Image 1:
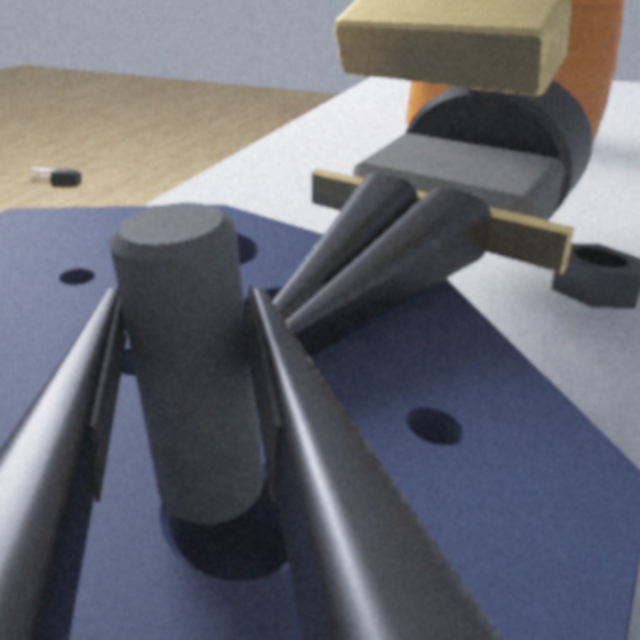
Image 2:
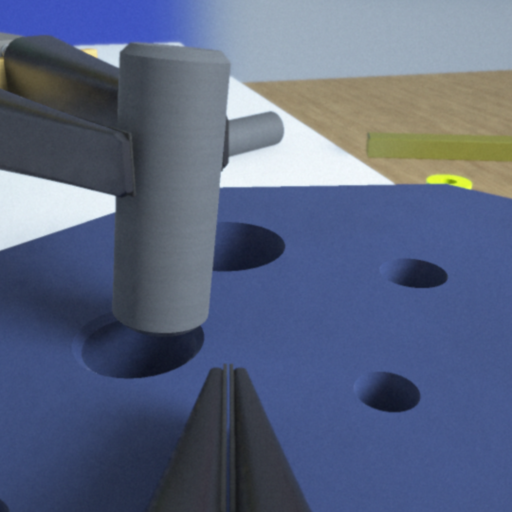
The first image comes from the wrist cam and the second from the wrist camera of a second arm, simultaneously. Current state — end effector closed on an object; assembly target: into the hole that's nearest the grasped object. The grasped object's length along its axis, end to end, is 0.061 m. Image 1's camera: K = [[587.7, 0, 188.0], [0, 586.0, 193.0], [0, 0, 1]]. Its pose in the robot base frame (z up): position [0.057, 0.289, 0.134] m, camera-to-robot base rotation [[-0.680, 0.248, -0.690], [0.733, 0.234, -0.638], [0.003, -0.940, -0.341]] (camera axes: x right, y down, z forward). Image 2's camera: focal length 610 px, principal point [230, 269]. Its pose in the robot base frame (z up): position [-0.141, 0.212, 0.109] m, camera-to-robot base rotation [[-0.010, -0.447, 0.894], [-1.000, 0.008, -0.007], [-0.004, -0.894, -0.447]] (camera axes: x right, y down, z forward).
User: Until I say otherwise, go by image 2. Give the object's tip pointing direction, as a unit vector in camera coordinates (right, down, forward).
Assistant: [-0.09, 0.93, 0.36]

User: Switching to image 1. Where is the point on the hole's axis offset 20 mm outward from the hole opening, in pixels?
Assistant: [237, 436]

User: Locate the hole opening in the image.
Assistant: [234, 512]

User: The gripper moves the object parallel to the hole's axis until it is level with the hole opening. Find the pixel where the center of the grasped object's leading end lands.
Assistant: [210, 502]

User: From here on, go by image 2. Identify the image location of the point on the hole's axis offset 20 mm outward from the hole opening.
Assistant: [132, 263]

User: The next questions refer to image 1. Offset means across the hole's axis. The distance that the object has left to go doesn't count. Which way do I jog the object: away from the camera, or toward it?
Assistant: toward

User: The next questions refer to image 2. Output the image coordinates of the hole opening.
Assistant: [138, 338]

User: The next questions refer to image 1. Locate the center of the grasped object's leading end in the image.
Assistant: [211, 484]

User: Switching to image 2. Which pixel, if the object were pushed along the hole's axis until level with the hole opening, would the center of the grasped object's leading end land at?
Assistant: [161, 335]

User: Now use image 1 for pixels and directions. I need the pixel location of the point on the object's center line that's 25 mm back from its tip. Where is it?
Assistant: [196, 387]

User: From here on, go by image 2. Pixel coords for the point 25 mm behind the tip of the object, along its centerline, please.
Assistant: [166, 217]

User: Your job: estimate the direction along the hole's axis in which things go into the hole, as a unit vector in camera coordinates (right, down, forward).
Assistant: [0.00, 0.89, 0.45]

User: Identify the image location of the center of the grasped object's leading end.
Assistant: [160, 318]

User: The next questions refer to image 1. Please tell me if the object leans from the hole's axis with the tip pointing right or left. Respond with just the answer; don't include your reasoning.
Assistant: right

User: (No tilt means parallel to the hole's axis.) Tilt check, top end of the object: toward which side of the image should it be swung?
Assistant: Right
